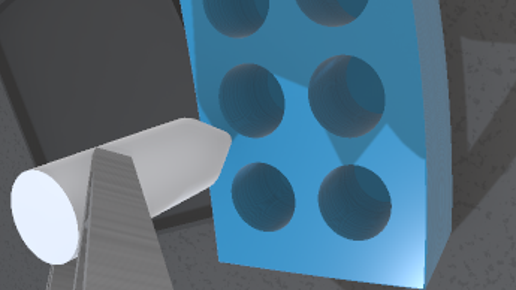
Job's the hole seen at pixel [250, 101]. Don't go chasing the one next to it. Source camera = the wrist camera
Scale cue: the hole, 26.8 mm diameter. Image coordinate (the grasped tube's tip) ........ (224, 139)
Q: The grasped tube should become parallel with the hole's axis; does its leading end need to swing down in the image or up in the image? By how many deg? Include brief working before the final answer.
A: Leading end at (224, 139)
50 mm back along its center line: (139, 176)
If it were straight, that would be at (136, 180)
The difference has a component of 2.1 px up in the image
At about 3.35 px/mm, that's 2.1 / 3.35 = 0.6 mm
Its rear end leans asin(0.6 / 50) = 1° that way, so its leading end points down in the image
Answer: up, 1°
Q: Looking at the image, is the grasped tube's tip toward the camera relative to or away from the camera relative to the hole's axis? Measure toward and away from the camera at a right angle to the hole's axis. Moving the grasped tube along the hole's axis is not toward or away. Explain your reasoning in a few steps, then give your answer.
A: Leading end at (224, 139), hole at (250, 101)
Gap along the axis ≈ 1.8 mm
Pushed straight in, it lands at (226, 138)
Its miss has a component of 36.9 px away from the camera
Scale that way ≈ 2.31 px/mm
Offset = 36.9 / 2.31 = 16.0 mm
Answer: away
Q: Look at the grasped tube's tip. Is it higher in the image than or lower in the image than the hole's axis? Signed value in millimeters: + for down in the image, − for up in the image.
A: 8.9
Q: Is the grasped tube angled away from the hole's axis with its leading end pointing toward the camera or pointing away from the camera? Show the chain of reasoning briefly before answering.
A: Leading end at (224, 139)
50 mm back along its center line: (139, 176)
If it were straight, that would be at (136, 180)
The difference has a component of 3.4 px toward the camera
At about 2.38 px/mm, that's 3.4 / 2.38 = 1.4 mm
Its rear end leans asin(1.4 / 50) = 2° that way, so its leading end points away from the camera
Answer: away
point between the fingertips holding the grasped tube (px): (94, 191)
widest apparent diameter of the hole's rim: 76 px
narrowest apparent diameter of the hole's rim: 64 px
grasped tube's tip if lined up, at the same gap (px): (248, 102)
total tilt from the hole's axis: 2°
